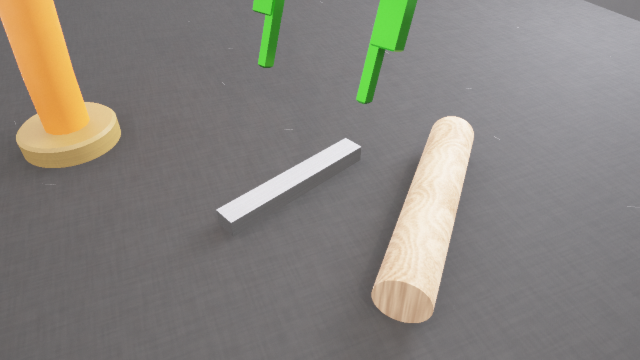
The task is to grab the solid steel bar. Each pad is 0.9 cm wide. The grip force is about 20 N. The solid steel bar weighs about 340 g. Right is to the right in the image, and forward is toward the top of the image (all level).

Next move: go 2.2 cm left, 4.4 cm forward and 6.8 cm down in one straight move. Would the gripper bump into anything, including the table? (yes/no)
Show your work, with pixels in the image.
Path of the gripper's tip: (311, 84) to (286, 133)
Height above the table: 11.4 cm to 4.6 cm
Nothing is in the way.
Answer: no
